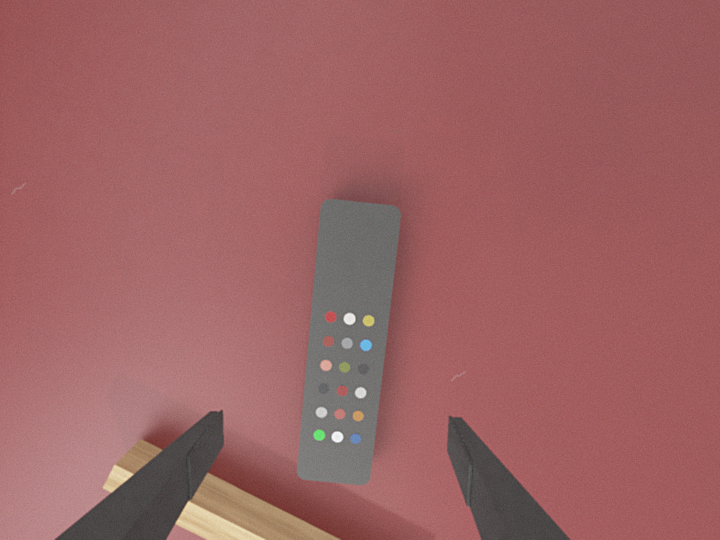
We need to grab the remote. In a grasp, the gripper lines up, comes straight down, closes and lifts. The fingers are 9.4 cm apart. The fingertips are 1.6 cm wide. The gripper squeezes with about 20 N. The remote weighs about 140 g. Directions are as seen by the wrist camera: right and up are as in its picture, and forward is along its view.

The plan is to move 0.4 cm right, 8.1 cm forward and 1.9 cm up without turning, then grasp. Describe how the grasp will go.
The fingers miss it, and close on air.

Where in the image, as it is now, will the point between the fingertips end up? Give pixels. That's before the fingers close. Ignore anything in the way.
(350, 348)

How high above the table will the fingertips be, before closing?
2.7 cm
